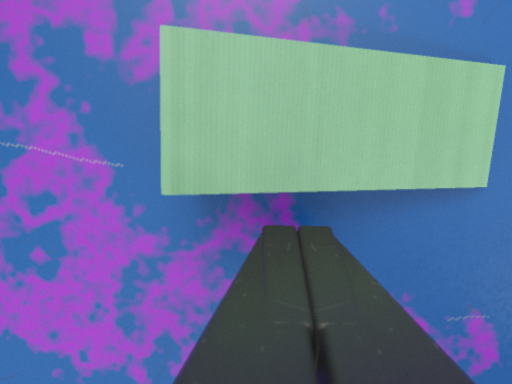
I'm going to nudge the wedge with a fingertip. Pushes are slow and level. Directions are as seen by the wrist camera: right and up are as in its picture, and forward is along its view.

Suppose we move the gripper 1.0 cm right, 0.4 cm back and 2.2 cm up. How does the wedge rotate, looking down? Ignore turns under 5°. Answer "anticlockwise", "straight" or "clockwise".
anticlockwise
